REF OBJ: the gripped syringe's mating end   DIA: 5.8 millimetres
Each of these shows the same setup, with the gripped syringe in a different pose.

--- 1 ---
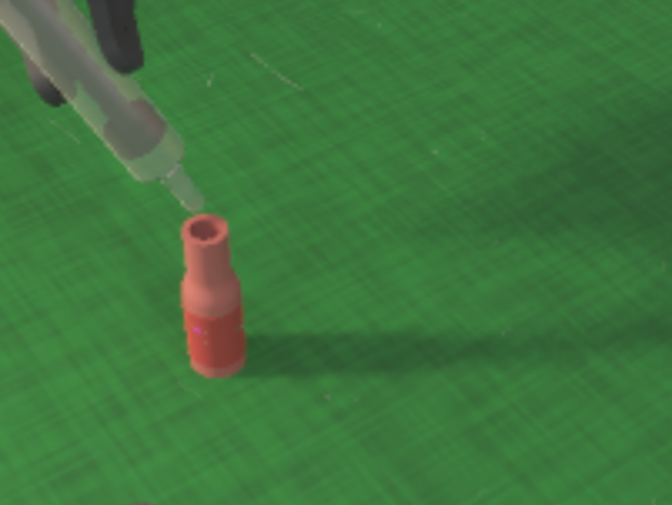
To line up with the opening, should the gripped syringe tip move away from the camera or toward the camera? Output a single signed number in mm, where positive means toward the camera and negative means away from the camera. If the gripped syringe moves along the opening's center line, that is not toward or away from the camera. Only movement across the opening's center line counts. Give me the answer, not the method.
4.6
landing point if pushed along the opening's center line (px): (198, 216)
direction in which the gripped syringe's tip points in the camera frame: [0.44, 0.57, 0.70]

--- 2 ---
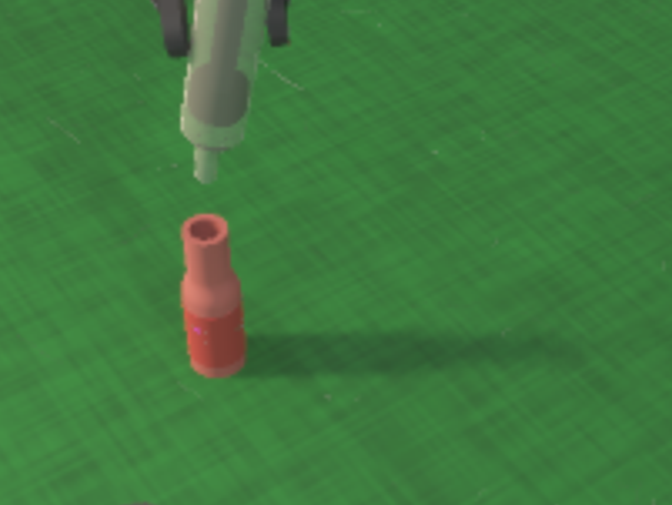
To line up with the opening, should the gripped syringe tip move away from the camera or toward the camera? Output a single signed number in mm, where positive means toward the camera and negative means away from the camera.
0.1
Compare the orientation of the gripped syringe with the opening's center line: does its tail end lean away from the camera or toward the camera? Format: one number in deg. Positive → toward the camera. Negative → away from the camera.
9
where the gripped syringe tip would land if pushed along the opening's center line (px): (210, 228)
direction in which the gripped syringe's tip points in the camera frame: [-0.22, 0.54, 0.81]

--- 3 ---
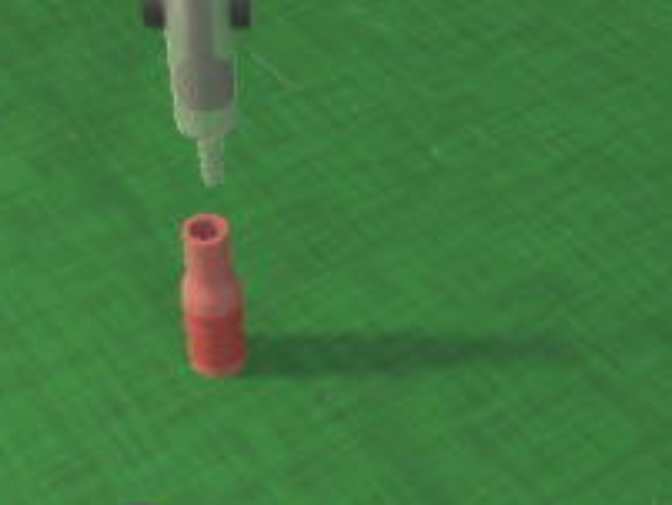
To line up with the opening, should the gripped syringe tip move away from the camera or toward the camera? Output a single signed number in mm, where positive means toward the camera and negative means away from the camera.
3.2
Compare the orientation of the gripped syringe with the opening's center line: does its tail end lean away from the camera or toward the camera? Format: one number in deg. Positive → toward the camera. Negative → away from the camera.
-5
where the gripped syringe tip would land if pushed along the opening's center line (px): (217, 218)
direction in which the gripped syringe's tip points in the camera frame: [-0.02, 0.72, 0.70]

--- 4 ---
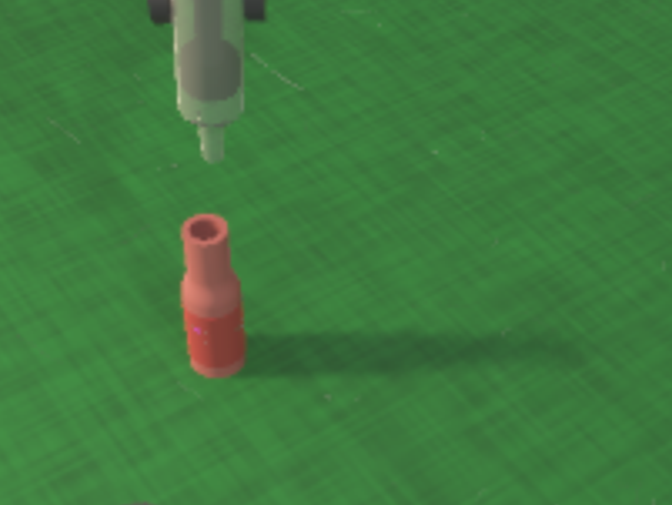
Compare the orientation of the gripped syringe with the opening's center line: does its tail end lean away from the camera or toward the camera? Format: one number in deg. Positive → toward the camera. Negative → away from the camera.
7
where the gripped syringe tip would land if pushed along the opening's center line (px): (219, 228)
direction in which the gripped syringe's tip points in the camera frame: [-0.09, 0.55, 0.83]

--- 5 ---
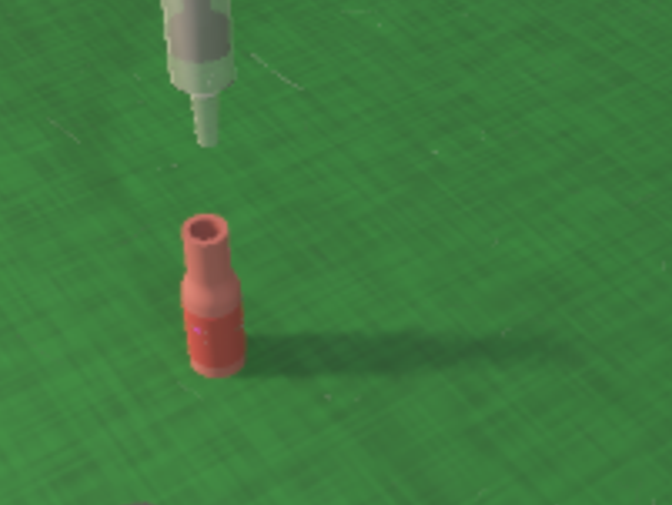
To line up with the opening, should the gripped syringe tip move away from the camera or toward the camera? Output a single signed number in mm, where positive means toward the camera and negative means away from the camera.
2.9
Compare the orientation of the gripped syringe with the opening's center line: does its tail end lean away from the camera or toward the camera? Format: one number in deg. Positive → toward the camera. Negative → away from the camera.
-9
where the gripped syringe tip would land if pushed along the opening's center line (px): (216, 219)
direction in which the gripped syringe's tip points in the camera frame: [-0.02, 0.76, 0.65]

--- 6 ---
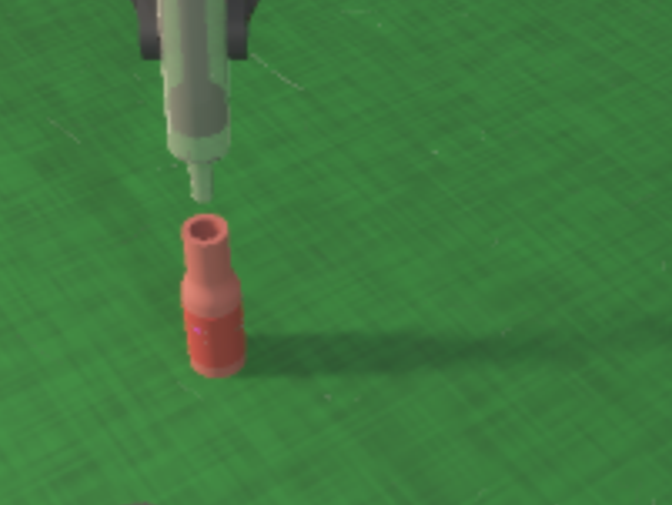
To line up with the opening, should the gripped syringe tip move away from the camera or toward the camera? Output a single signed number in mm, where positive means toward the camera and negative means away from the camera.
4.4
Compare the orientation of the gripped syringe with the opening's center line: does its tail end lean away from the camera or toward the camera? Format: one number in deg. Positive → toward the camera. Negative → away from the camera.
1
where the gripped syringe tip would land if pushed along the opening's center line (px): (205, 216)
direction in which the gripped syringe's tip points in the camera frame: [-0.07, 0.64, 0.76]

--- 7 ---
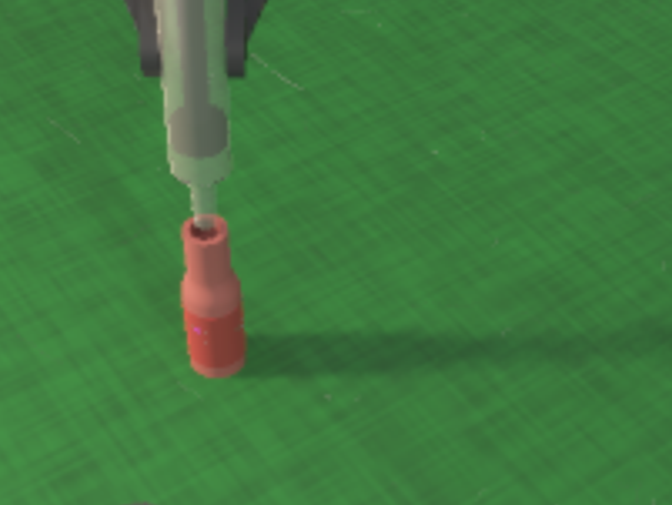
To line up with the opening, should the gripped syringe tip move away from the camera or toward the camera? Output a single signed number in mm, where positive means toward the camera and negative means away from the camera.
0.1
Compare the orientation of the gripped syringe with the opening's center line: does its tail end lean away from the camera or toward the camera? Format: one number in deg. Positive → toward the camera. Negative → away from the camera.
-6
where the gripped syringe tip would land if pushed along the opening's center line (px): (205, 229)
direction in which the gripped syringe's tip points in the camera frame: [-0.04, 0.72, 0.69]
